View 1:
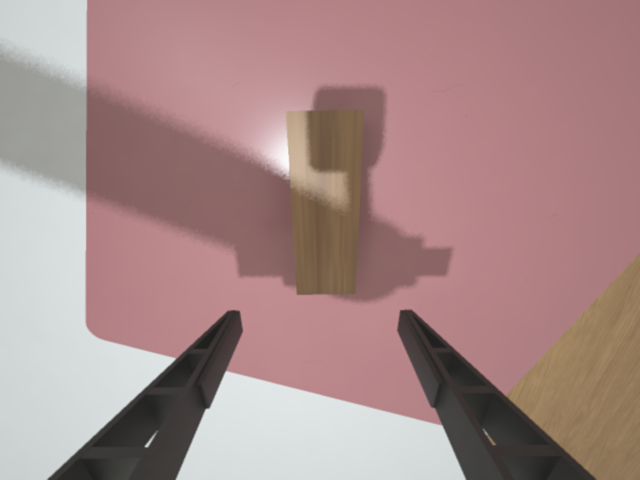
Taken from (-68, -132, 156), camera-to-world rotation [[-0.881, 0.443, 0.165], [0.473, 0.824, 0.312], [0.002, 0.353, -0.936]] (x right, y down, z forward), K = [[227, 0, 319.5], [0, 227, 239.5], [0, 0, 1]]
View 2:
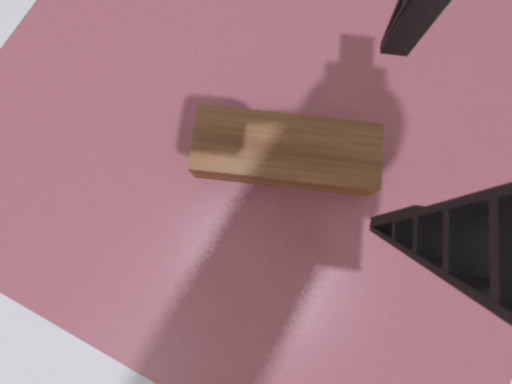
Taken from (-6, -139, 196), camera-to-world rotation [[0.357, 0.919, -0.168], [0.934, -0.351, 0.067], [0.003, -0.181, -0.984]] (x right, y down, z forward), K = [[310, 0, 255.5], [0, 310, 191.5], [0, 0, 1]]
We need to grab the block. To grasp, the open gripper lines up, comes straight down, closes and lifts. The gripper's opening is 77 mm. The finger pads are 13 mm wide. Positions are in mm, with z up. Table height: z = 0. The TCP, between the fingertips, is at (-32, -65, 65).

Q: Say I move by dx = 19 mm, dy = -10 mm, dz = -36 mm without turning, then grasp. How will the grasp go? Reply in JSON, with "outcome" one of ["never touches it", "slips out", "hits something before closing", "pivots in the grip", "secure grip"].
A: {"outcome": "never touches it"}

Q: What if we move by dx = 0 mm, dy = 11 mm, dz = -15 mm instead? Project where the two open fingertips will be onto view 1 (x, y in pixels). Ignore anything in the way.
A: (262, 316) and (396, 316)

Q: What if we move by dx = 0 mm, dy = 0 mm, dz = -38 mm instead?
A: (260, 280) and (379, 280)

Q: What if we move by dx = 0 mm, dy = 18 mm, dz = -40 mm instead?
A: (275, 299) and (388, 299)

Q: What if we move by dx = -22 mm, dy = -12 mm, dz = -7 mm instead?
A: (270, 275) and (427, 275)
